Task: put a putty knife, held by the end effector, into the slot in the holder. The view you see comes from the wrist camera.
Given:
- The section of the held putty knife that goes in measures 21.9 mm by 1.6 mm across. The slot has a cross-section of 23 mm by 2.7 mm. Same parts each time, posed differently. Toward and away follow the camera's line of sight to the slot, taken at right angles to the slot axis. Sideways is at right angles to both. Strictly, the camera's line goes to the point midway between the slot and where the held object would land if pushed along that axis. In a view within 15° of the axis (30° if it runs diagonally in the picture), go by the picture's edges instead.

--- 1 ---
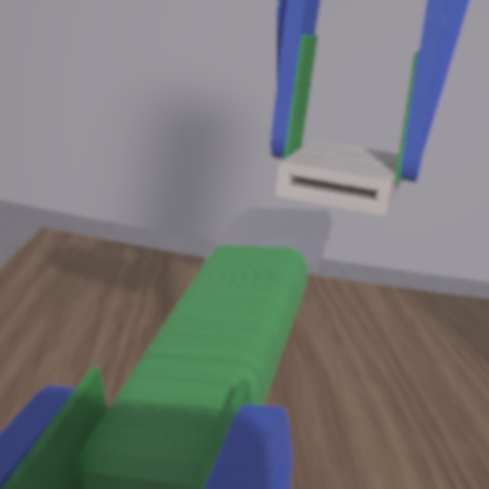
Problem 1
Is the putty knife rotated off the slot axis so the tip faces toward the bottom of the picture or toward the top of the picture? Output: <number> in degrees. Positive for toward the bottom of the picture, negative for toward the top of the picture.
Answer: -6.4
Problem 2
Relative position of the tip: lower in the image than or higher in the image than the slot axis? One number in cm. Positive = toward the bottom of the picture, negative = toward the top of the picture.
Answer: -0.05
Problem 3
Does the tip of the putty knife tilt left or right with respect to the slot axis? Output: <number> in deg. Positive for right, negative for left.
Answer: -3.3
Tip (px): (288, 210)
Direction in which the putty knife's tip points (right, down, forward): [0.03, -0.22, 0.97]

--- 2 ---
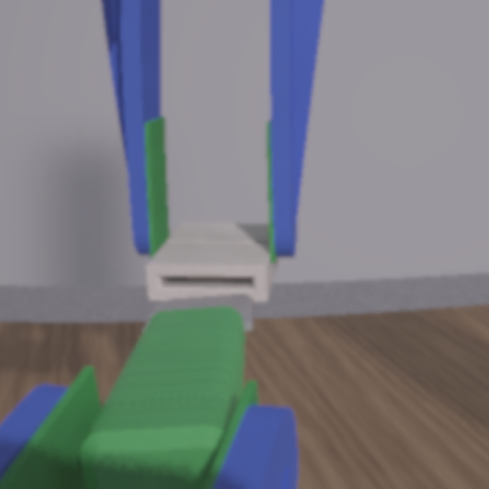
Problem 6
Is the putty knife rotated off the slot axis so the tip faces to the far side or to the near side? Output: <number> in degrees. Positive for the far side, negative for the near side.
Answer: 10.2
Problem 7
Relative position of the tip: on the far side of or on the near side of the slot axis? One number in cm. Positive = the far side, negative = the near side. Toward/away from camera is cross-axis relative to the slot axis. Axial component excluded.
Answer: 0.09
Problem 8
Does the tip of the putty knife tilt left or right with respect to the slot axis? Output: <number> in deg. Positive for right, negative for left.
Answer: -2.2
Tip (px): (207, 297)
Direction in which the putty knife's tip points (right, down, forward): [-0.18, 0.02, 0.98]
